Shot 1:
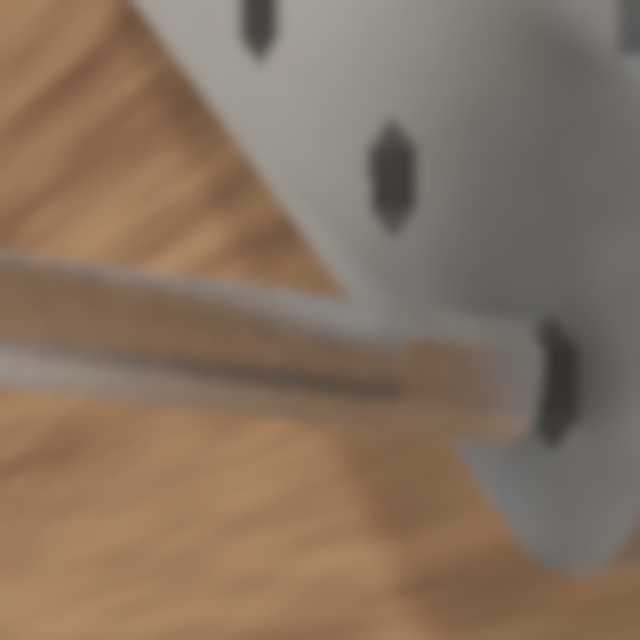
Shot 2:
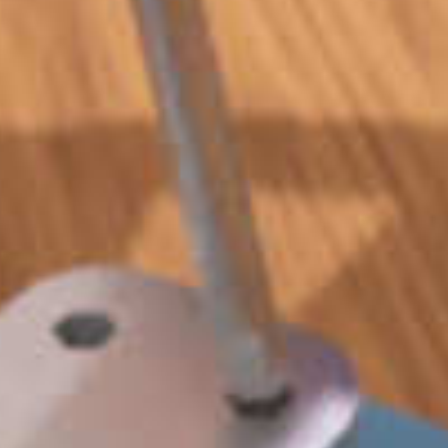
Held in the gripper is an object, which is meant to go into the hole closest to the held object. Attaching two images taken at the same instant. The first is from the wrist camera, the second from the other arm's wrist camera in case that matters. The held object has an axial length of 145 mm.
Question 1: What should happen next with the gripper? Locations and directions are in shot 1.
Swing the object's rear end 9° toward the bottom of the picture, pivoting on its leading end. Then guide it straight in.
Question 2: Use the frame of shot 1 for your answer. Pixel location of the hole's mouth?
(551, 382)
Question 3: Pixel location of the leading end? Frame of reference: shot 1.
(521, 384)
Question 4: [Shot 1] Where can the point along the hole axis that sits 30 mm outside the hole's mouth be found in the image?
(98, 412)
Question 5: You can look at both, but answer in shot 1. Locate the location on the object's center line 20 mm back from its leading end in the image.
(226, 348)
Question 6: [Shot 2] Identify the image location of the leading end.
(259, 382)
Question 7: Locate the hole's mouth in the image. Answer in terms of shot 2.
(260, 397)
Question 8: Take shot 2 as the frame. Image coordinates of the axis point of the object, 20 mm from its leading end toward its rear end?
(225, 242)
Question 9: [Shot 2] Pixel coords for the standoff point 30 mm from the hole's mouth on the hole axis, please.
(253, 180)
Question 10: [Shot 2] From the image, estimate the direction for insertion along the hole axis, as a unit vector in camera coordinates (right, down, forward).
[0.04, 0.86, 0.51]
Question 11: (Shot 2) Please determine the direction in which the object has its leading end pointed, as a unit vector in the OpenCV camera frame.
[0.20, 0.84, 0.50]
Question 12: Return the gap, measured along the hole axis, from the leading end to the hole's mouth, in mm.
2.1
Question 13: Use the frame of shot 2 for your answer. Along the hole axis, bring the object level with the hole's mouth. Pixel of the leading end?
(260, 397)
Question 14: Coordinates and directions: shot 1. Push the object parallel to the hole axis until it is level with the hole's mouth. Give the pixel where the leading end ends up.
(551, 381)
